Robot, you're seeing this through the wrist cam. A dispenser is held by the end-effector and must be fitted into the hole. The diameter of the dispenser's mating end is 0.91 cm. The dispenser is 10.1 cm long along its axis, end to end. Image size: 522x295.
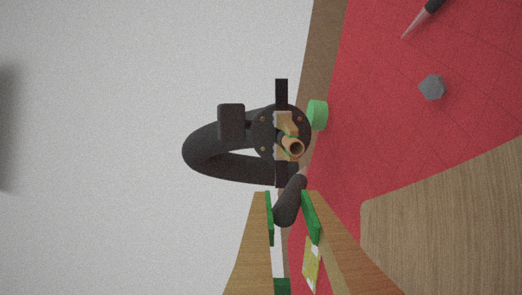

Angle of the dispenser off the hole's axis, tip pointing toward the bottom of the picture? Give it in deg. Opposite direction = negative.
2
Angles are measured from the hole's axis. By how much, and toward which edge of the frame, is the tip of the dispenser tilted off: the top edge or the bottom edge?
2° toward the bottom edge
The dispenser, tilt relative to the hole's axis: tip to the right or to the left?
Right
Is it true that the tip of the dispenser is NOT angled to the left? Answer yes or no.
yes
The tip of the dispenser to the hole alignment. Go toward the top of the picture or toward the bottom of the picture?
Up
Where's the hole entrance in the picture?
[296, 148]
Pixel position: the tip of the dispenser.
[305, 167]
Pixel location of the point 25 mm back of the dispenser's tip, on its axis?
[302, 174]
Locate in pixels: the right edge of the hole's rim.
[303, 148]
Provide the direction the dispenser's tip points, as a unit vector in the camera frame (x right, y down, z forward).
[0.24, -0.11, 0.97]
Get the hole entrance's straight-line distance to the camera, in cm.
20.1 cm
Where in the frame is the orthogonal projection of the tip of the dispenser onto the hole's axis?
[298, 150]
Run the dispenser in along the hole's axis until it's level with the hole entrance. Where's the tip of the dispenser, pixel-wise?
[303, 164]
